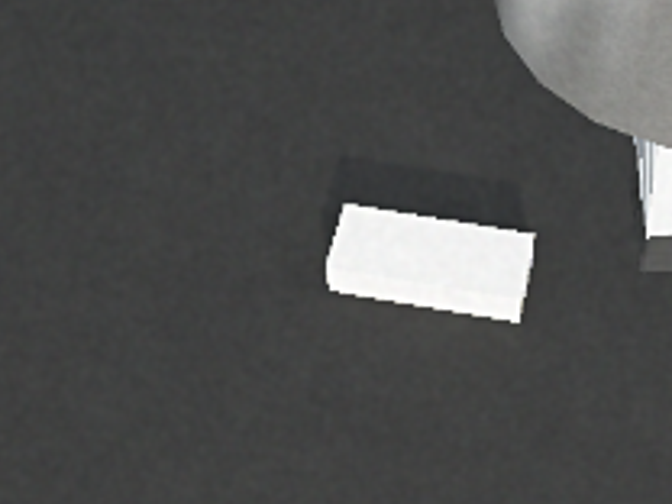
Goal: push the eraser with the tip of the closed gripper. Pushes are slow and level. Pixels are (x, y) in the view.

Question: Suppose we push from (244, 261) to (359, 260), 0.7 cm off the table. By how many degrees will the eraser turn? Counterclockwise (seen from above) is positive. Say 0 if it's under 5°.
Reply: 0
